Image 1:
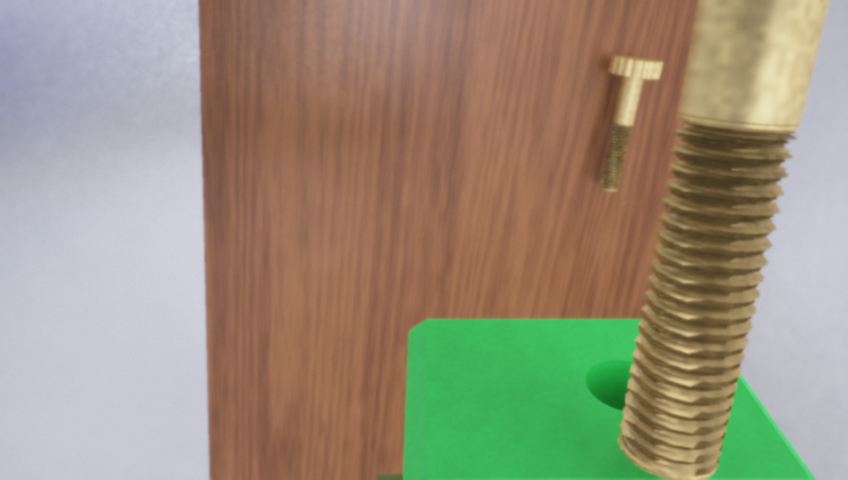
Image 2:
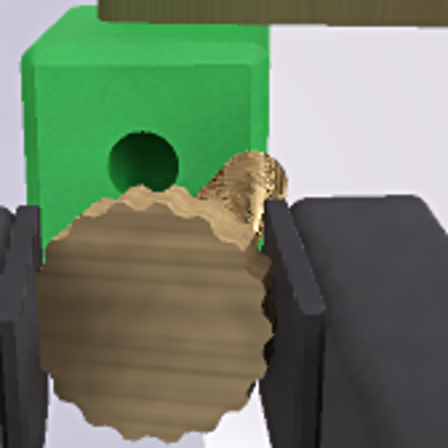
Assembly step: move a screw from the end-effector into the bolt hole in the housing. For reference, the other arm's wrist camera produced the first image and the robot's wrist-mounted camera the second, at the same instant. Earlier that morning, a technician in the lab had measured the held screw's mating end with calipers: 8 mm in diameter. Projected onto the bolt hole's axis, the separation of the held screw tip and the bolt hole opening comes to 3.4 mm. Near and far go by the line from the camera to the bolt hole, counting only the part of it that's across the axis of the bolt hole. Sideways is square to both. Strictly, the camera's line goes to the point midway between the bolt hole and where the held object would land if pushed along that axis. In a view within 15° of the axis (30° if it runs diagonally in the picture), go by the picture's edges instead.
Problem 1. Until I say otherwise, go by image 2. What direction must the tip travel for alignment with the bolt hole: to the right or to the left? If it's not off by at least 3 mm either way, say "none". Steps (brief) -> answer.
Tip at (253, 183), bolt hole at (143, 166)
Gap along the axis ≈ 3.4 mm
Pushed straight in, it lands at (254, 175)
Its miss has a component of 110.9 px to the right
Scale that way ≈ 8.59 px/mm
Offset = 110.9 / 8.59 = 12.9 mm
Answer: Left

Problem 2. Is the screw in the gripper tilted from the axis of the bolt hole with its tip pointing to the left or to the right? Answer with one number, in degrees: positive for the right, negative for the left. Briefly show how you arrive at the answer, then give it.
Tip at (253, 183)
50 mm back along its center line: (150, 318)
If it were straight, that would be at (245, 365)
The difference has a component of 103.0 px to the left
At about 13.19 px/mm, that's 103.0 / 13.19 = 7.8 mm
Its rear end leans asin(7.8 / 50) = 9° that way, so its tip points to the right
Answer: 9

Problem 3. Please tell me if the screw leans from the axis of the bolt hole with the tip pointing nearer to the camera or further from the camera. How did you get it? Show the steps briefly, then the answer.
Tip at (253, 183)
50 mm back along its center line: (150, 318)
If it were straight, that would be at (245, 365)
The difference has a component of 23.2 px nearer to the camera
At about 12.03 px/mm, that's 23.2 / 12.03 = 1.9 mm
Its rear end leans asin(1.9 / 50) = 2° that way, so its tip points further from the camera
Answer: Further

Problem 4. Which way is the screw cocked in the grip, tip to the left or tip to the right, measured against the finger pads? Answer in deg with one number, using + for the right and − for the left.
15
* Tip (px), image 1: (666, 452)
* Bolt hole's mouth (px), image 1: (627, 385)
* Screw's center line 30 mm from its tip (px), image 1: (745, 77)
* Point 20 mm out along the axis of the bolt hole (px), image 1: (658, 204)
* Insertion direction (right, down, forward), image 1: [0.00, 0.90, 0.44]
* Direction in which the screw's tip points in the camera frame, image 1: [-0.07, 0.95, 0.30]
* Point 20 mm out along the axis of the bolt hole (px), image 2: (124, 217)
